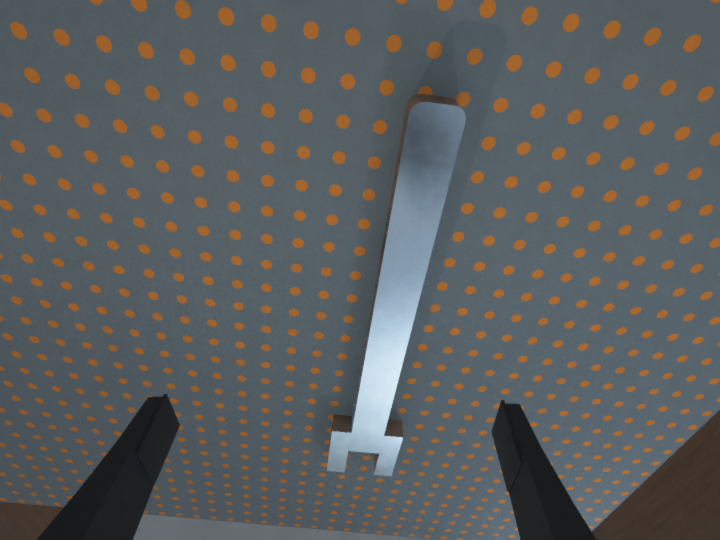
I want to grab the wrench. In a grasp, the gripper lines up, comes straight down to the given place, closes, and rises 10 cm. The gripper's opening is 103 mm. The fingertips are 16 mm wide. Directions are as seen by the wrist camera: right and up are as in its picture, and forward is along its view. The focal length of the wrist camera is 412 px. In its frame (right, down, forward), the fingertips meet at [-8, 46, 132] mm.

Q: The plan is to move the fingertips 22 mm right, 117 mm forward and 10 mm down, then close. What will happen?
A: It's held firmly, and lifts cleanly.
